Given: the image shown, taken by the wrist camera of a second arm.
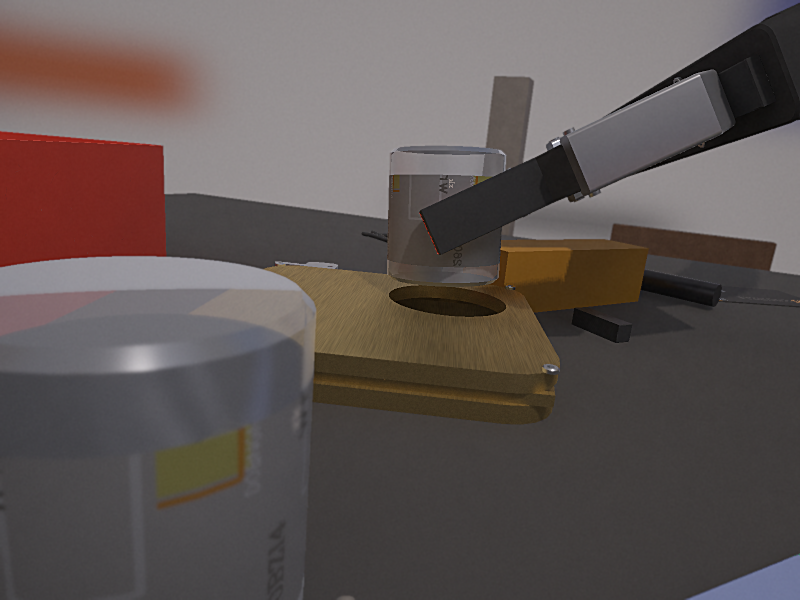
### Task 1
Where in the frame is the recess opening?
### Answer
(447, 299)
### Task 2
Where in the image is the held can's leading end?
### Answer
(442, 278)
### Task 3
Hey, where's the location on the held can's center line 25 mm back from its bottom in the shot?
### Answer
(444, 224)
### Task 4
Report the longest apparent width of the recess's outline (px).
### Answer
118
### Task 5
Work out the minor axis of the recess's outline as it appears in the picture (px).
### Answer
29
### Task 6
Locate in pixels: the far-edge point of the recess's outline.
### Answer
(448, 286)
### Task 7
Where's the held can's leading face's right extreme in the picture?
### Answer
(494, 280)
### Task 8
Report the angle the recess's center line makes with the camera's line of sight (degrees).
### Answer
76
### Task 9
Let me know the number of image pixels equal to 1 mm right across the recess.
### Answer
2.2
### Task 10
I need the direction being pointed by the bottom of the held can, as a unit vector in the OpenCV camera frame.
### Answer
[-0.03, 0.98, 0.19]
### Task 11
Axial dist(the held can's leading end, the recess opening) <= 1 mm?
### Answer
No
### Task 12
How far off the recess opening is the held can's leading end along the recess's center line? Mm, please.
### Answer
8.4 mm
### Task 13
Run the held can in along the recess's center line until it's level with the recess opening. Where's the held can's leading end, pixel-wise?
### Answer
(440, 295)
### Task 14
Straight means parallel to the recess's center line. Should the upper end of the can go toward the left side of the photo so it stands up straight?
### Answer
No
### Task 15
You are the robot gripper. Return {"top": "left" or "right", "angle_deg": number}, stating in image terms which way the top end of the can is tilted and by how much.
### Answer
{"top": "left", "angle_deg": 4}
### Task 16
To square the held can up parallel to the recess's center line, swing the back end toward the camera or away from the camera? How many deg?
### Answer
4° toward
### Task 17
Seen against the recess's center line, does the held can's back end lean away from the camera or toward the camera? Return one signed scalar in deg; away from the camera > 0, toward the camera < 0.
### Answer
4
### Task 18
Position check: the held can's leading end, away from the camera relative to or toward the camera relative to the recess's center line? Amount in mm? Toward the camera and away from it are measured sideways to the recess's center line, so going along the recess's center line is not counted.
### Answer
6.0 mm away
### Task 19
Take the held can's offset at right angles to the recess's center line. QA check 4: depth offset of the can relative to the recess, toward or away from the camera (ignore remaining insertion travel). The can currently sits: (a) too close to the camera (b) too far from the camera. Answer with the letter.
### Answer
b
